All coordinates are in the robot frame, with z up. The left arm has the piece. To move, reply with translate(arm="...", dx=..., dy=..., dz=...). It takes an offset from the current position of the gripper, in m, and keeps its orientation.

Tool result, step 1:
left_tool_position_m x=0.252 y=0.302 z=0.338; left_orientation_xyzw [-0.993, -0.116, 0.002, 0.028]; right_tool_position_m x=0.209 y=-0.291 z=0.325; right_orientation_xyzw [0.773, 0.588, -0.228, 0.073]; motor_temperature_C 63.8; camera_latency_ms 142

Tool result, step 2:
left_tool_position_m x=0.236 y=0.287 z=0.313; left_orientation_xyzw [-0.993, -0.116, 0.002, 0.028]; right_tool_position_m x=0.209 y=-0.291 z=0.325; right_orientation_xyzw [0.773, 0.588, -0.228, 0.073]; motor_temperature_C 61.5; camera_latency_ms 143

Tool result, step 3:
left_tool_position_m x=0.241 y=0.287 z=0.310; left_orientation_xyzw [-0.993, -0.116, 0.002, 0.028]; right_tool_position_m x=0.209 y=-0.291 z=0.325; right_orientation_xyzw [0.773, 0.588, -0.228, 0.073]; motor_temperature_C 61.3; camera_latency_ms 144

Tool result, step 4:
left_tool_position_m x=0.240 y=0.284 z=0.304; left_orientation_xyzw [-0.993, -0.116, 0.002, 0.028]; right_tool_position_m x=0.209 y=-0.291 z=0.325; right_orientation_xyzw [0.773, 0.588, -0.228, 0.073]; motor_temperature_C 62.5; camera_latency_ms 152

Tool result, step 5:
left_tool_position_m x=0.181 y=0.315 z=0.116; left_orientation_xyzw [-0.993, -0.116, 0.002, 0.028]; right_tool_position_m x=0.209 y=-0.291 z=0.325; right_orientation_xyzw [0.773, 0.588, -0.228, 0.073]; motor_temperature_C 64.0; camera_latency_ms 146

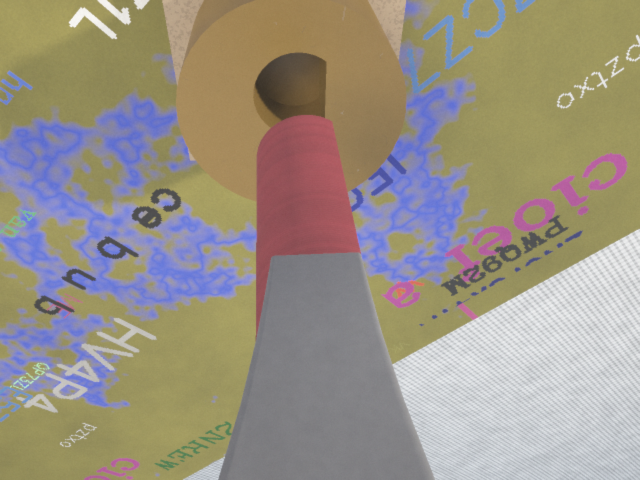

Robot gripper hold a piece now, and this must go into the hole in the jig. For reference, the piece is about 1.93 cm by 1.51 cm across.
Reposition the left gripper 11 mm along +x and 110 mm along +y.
translate(arm="left", dx=0.011, dy=0.110, dz=0.000)
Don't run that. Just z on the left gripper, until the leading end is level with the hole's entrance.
translate(arm="left", dx=0.000, dy=0.000, dz=-0.026)
